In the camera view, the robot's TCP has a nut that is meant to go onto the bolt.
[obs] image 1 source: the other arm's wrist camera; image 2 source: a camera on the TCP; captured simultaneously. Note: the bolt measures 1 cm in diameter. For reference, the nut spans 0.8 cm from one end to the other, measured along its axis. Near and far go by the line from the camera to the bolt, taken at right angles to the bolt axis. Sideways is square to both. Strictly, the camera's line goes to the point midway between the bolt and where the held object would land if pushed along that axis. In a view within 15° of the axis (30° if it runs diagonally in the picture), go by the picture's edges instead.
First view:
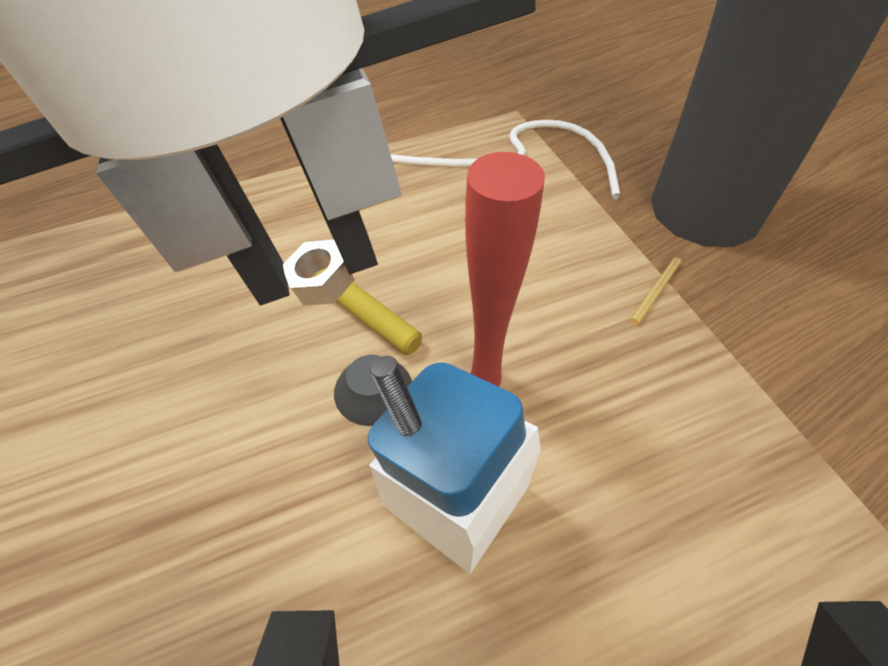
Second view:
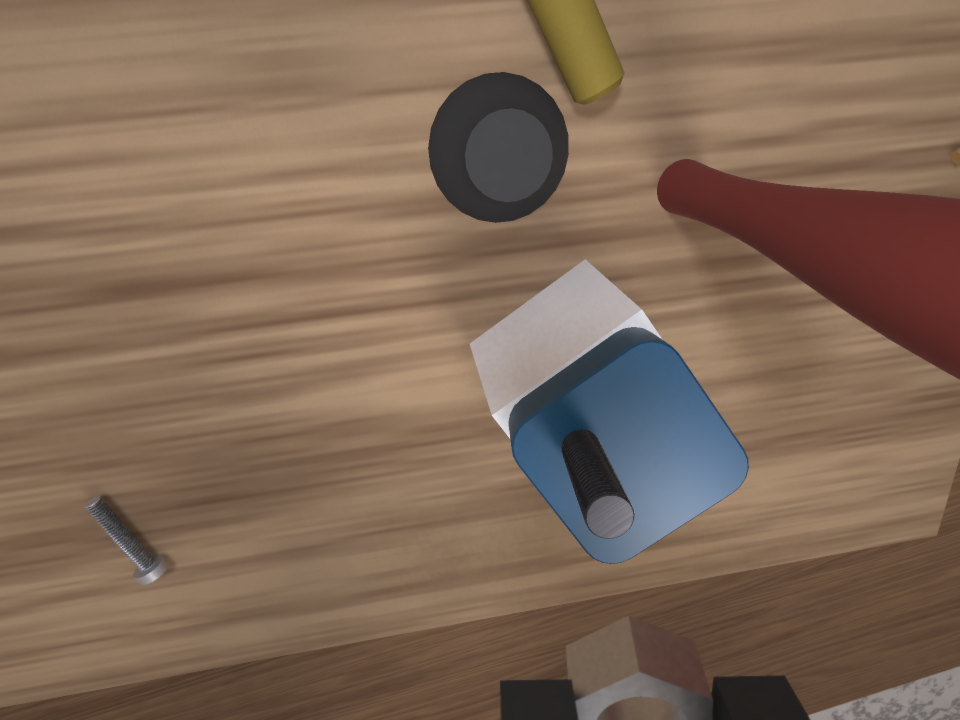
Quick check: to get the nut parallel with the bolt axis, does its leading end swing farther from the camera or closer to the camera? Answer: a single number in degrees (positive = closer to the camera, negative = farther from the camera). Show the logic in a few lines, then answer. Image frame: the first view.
If it were straight, the nut would be seen about 55° from end-on
It's seen about 47° from end-on
Its rear end leans 55 - 47 = 8° closer to the camera, so its leading end points farther from the camera
Answer: 8
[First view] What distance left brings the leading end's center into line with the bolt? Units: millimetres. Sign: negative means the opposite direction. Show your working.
Leading end at x=325, y=282, bolt at x=383, y=365
Gap along the axis ≈ 40.4 mm
Pushed straight on, it lands at x=367, y=371
Its miss has a component of 16.5 px left
Scale that way ≈ 2.97 px/mm
Offset = 16.5 / 2.97 = 5.6 mm
Answer: -5.6
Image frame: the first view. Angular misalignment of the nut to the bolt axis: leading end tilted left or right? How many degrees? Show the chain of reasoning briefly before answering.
Leading end at x=325, y=282
10 mm back along its center line: x=310, y=259
If it were straight, that would be at x=312, y=255
The difference has a component of 3.5 px left
At about 3.74 px/mm, that's 3.5 / 3.74 = 0.9 mm
Its rear end leans asin(0.9 / 10) = 5° that way, so its leading end points right
Answer: 5° right
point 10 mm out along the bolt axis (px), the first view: x=374, y=346
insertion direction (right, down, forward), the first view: [0.20, 0.68, 0.71]
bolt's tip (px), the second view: x=610, y=517
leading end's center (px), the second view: x=630, y=668
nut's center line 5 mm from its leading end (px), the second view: x=636, y=703
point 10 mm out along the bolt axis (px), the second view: x=621, y=544
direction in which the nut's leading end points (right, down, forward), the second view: [0.06, -0.38, 0.92]
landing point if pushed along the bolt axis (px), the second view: x=581, y=517
